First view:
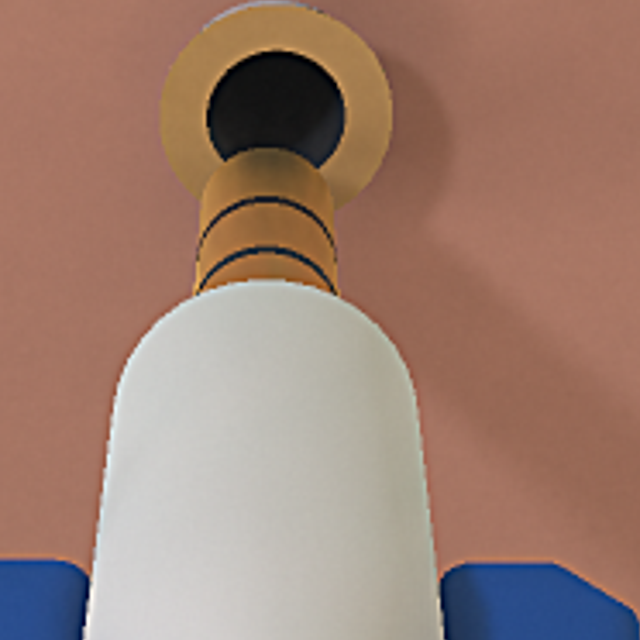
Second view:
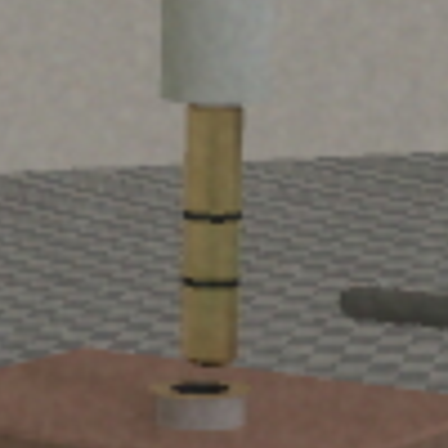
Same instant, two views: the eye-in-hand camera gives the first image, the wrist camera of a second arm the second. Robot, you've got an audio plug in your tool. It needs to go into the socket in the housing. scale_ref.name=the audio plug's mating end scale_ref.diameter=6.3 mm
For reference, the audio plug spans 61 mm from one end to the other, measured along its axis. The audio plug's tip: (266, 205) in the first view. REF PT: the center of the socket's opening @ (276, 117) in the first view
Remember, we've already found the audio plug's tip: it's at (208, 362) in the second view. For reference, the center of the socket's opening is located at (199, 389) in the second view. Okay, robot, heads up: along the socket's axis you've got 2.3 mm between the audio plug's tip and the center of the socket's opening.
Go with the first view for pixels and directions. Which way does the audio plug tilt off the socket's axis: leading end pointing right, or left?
right
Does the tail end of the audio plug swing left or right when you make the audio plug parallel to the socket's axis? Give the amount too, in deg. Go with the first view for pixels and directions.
right, 2°
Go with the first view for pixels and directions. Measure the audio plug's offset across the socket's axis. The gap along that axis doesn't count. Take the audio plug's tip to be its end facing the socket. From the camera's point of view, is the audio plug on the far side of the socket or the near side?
The far side
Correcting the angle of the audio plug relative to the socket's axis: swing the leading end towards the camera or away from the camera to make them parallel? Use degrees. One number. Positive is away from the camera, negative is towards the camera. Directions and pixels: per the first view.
-3
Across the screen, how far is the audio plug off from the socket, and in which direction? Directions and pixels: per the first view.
1.1 mm to the left
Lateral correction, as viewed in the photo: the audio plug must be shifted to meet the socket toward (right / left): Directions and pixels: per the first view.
Right
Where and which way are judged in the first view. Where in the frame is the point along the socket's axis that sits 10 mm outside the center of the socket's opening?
(286, 183)
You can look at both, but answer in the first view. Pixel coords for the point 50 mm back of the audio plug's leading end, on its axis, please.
(264, 632)
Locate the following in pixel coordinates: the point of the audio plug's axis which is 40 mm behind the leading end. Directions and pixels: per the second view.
(216, 8)
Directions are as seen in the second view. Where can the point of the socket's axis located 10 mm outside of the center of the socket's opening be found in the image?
(198, 300)
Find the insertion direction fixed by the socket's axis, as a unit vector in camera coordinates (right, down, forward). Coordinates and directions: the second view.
[0.03, 1.00, 0.07]
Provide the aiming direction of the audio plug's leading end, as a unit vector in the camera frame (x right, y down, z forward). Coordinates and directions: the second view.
[0.00, 0.99, 0.12]
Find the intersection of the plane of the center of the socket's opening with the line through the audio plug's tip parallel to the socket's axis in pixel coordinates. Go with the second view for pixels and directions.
(209, 382)
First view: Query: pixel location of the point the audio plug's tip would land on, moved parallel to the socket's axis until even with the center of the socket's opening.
(264, 190)
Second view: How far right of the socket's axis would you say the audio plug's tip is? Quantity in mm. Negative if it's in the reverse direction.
1.1
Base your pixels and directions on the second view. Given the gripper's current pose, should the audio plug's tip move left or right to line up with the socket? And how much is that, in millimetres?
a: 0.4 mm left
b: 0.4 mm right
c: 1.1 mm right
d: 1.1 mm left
d
